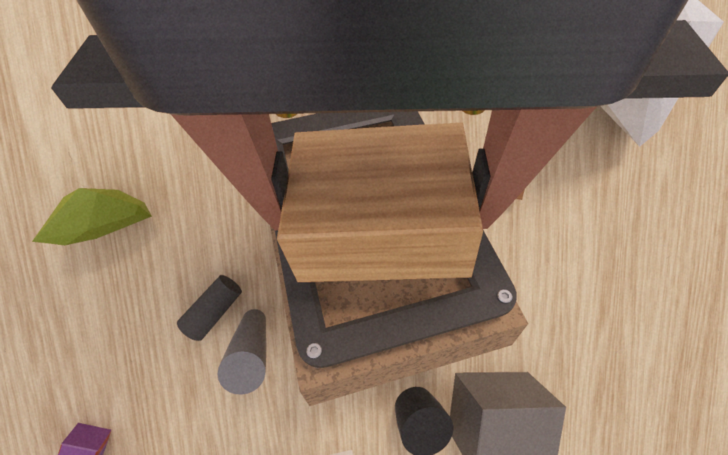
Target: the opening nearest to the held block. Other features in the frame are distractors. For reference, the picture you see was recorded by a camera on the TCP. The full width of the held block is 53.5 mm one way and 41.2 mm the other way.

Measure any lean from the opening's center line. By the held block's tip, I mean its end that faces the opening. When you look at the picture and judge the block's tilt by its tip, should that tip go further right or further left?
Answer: The tip should go further left.

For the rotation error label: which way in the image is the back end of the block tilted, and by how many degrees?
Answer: Left, 3°

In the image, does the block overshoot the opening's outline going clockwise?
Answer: Yes.

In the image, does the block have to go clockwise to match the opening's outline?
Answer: No.

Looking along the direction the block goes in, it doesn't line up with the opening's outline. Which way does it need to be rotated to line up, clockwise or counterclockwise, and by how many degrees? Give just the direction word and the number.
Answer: counterclockwise 17
